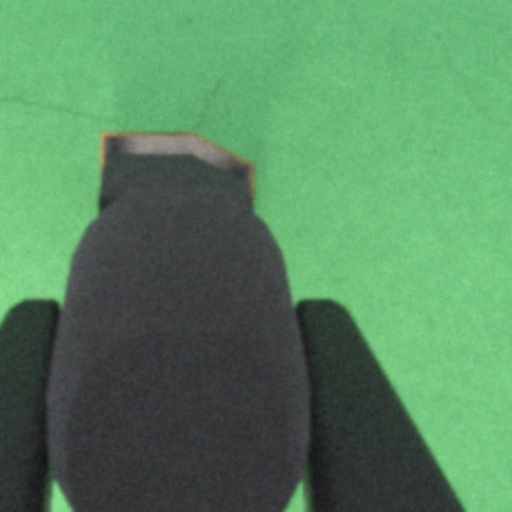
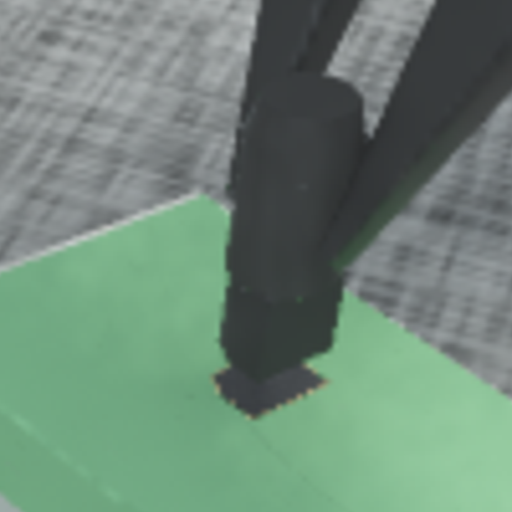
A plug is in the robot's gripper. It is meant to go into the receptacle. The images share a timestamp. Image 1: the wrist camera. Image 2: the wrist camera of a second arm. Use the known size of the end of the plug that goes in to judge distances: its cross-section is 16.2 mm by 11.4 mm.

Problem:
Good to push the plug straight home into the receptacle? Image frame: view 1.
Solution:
Yes. It's lined up and straight, so slide it straight in.
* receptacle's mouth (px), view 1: (177, 235)
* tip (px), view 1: (177, 253)
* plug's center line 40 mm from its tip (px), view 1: (178, 431)
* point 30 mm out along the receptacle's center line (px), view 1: (177, 350)
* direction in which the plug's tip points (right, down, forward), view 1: [0.00, -0.15, 0.99]
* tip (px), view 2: (269, 349)
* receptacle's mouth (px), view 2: (265, 381)
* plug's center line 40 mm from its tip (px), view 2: (308, 117)
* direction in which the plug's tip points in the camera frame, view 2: [-0.12, 0.74, 0.66]
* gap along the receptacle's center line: 6.2 mm
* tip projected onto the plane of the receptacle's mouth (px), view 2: (264, 382)
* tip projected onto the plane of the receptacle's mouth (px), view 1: (177, 233)
